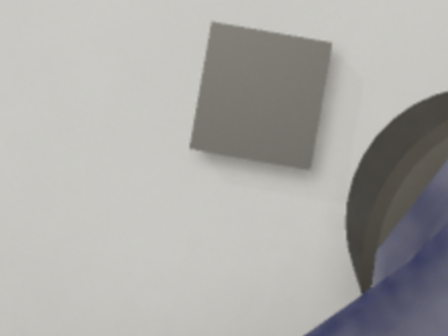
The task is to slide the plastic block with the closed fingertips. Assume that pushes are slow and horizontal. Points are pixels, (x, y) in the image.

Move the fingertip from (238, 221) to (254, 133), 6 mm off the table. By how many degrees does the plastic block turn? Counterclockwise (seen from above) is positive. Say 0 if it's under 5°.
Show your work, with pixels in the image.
In the image, it goes mostly up.
The center of mass is at (261, 93).
The push's line passes through the center of mass.
Pushing up, through the center of mass, slides it with almost no turn.
Answer: 0
